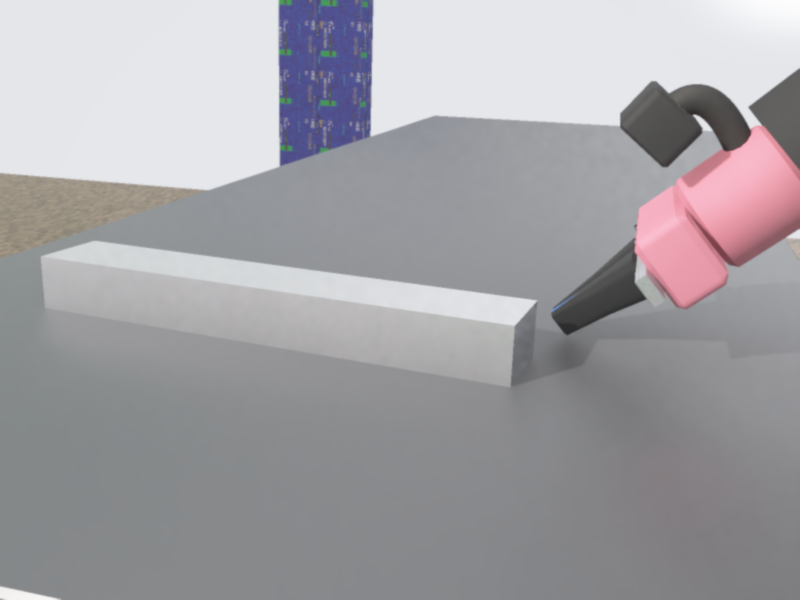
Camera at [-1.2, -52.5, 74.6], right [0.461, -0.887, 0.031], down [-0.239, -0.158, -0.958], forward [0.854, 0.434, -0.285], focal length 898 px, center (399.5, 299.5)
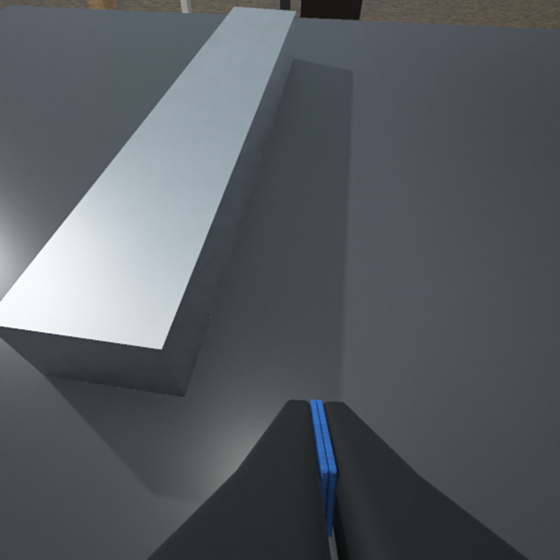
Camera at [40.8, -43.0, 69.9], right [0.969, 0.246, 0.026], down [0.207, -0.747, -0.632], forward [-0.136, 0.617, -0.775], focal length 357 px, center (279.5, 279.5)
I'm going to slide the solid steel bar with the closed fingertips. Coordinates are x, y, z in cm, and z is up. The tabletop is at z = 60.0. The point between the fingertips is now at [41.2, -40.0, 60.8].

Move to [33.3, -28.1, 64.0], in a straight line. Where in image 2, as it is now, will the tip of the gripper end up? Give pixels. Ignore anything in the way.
[188, 65]

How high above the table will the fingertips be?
4.0 cm

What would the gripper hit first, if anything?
The solid steel bar

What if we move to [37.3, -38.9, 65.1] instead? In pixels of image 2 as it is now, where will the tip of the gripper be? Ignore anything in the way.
[143, 240]
